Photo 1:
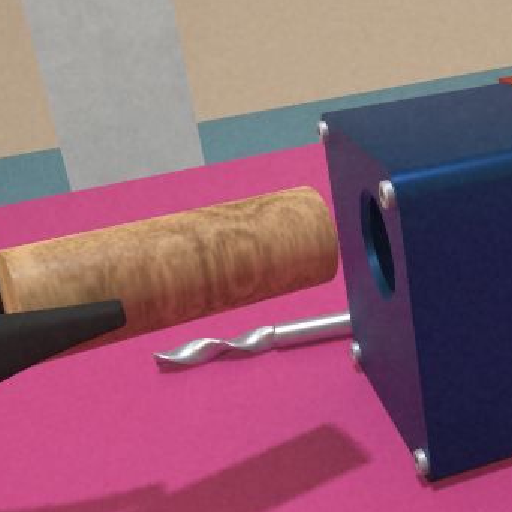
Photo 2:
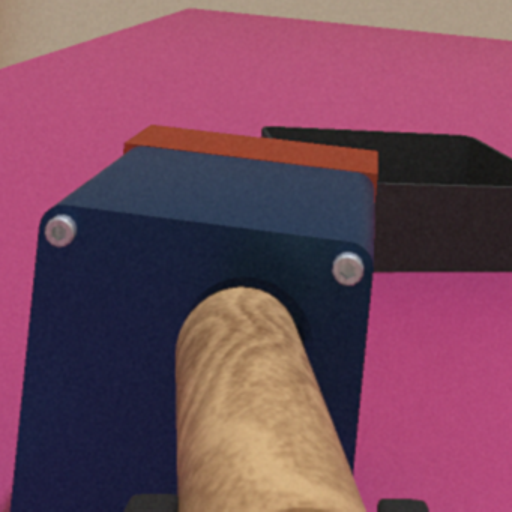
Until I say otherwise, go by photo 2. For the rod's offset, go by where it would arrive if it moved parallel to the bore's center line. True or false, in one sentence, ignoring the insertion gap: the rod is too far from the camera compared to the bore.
False, it is not too far from the camera.

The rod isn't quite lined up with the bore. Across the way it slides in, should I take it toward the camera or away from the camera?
away

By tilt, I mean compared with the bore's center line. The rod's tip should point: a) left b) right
b

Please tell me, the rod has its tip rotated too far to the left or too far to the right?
Too far to the left.

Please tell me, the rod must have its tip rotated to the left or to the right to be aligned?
To the right.

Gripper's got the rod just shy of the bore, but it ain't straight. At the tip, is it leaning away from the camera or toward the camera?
Away

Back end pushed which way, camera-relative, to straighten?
Away from the camera.
